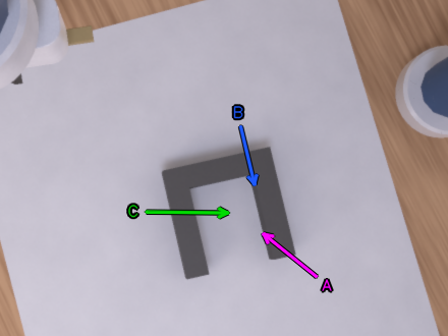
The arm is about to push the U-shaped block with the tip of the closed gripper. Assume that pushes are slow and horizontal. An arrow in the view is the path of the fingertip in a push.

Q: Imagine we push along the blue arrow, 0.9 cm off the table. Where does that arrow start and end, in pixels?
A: From [240, 126] to [254, 184]

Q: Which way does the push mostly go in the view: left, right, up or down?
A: down

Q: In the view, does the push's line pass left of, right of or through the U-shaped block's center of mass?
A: Right of it

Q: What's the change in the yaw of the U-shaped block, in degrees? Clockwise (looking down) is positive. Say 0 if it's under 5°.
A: 21
